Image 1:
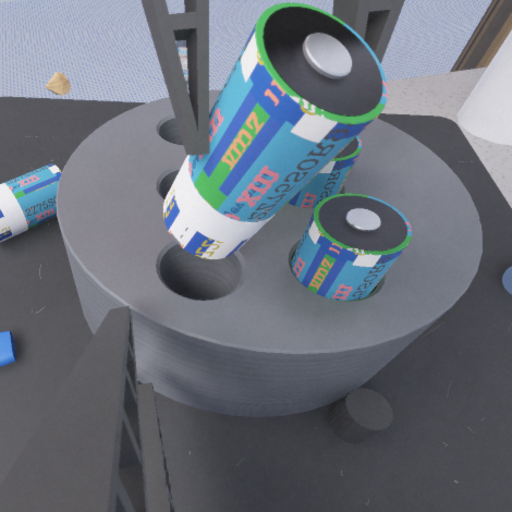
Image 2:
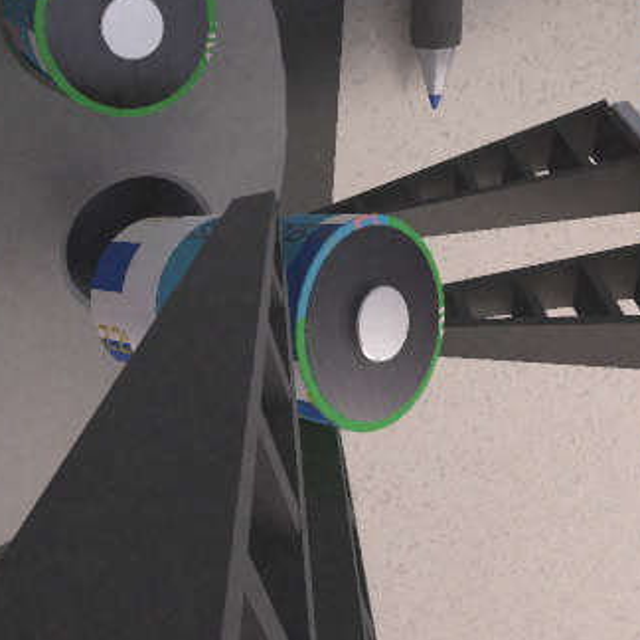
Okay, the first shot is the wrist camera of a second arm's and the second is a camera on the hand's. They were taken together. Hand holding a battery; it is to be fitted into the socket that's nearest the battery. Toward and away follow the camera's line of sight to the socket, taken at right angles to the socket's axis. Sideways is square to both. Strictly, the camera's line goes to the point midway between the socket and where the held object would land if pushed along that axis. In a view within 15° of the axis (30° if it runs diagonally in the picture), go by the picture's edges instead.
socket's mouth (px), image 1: [201, 265]
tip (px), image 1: [205, 219]
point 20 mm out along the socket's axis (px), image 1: [207, 227]
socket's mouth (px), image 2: [142, 248]
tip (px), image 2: [162, 295]
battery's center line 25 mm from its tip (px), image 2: [234, 304]
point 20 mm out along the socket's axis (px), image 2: [173, 285]
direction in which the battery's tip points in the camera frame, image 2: [-0.67, -0.02, 0.74]
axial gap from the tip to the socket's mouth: 21.3 mm
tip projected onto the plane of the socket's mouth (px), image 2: [130, 254]
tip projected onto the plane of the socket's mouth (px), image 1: [199, 260]

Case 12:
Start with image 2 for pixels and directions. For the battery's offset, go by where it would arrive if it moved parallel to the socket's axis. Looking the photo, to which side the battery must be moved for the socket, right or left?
Right

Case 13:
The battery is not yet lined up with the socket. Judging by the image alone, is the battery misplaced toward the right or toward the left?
Toward the left

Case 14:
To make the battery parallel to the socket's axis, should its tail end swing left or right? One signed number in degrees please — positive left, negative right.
22

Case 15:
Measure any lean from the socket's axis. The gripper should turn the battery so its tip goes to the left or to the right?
So the tip goes to the right.

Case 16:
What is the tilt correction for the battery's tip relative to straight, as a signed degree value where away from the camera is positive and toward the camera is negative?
-9°

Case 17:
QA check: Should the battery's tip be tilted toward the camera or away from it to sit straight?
The tip should be tilted 9° toward the camera.

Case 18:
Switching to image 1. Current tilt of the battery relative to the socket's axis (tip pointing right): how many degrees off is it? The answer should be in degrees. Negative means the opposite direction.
-19

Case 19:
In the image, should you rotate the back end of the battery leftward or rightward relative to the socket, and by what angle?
Leftward, 19°
